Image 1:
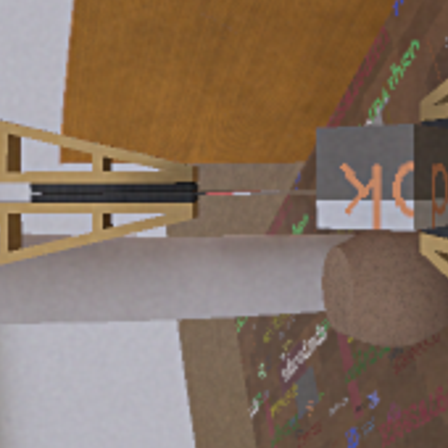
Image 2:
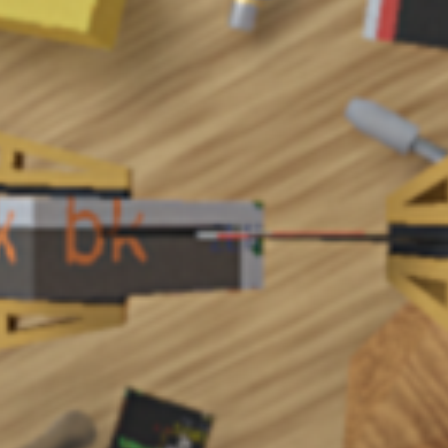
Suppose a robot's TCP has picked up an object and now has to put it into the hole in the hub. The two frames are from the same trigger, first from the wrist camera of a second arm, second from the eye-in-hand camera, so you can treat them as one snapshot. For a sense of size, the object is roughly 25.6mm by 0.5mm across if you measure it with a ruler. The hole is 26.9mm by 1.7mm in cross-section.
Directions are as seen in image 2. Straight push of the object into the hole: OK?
Yes. It's lined up and straight, so push it straight in.
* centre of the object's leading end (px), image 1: (290, 192)
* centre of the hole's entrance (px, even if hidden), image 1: (391, 192)
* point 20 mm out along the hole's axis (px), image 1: (295, 192)
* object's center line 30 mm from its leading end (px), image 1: (169, 192)
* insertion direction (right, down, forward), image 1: [0.89, -0.02, -0.46]
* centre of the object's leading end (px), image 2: (262, 234)
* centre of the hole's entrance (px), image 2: (167, 231)
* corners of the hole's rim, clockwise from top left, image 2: (99, 225), (228, 225), (228, 236), (99, 237)
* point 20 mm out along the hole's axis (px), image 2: (257, 234)
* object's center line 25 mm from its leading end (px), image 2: (401, 238)
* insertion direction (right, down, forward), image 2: [-0.74, 0.00, 0.67]
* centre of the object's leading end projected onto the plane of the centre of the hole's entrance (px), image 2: (167, 231)
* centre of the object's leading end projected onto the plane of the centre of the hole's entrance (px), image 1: (391, 192)
